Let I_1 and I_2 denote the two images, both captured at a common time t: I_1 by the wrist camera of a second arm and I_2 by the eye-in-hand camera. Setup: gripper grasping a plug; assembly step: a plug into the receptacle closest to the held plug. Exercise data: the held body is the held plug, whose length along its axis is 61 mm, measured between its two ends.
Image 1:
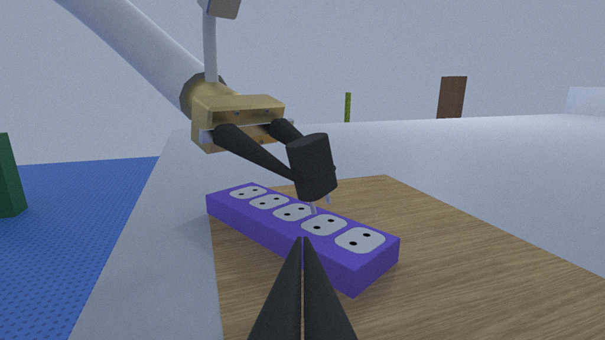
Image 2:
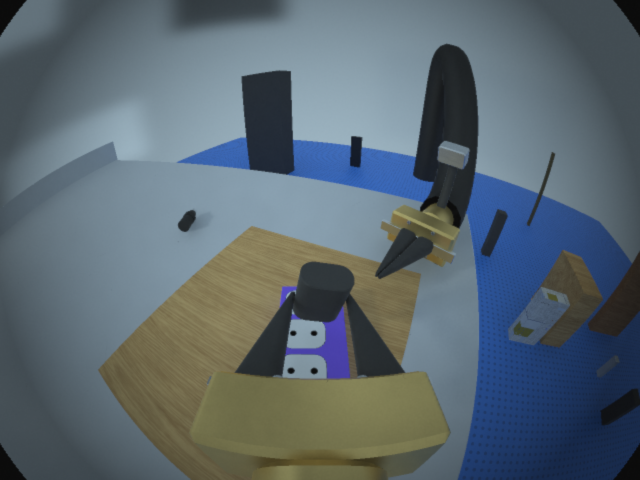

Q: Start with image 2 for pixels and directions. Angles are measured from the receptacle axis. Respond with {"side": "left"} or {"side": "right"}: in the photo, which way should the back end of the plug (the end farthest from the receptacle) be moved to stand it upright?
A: {"side": "left"}
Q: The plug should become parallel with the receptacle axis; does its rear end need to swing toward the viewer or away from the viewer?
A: Away
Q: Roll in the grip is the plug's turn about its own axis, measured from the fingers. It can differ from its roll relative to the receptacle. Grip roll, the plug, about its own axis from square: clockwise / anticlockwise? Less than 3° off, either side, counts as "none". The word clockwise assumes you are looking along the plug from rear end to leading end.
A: none
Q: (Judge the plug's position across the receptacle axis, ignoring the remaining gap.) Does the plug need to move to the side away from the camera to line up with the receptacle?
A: No
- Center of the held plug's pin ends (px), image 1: (321, 208)
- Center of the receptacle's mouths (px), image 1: (324, 223)
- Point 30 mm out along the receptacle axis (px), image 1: (324, 192)
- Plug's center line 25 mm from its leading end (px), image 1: (315, 181)
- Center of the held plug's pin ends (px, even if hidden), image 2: (312, 318)
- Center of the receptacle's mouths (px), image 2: (303, 333)
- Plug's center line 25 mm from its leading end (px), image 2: (317, 303)
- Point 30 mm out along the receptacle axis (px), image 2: (301, 314)
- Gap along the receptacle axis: 18.7 mm
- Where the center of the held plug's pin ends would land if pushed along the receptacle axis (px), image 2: (312, 329)
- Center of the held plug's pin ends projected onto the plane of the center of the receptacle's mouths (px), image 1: (321, 228)
